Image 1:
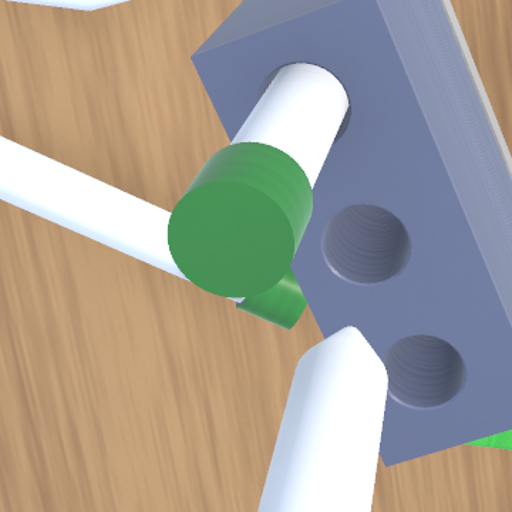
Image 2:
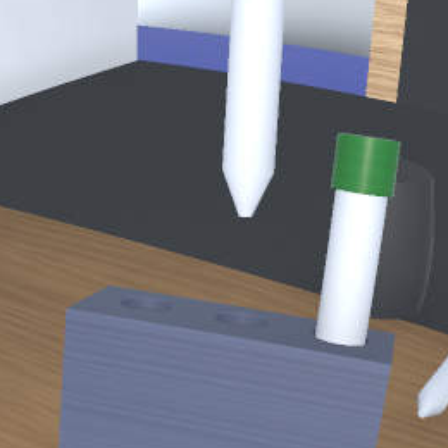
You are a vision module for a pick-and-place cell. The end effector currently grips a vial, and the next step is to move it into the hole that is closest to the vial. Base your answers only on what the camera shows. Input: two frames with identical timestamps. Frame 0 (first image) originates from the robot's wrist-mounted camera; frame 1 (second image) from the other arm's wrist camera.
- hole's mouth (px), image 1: (365, 245)
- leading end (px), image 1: (350, 335)
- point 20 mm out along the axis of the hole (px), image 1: (350, 296)
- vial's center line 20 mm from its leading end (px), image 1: (335, 408)
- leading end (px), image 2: (245, 216)
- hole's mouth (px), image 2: (242, 319)
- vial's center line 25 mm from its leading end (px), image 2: (251, 126)
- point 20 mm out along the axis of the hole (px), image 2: (250, 250)
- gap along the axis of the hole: 29 mm
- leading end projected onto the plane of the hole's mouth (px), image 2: (233, 317)
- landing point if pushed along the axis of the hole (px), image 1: (372, 257)
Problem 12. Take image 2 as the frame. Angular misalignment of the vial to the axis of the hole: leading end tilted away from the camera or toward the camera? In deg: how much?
away, 0.4°
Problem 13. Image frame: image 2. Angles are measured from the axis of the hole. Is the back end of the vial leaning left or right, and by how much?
Left, 2.7°
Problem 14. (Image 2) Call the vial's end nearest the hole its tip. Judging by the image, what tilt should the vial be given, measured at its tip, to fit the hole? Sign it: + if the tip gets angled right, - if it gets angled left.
-2.7°
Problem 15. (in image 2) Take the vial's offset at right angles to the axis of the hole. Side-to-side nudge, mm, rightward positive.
3 mm
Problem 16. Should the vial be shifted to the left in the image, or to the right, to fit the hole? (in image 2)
It should be shifted to the right.
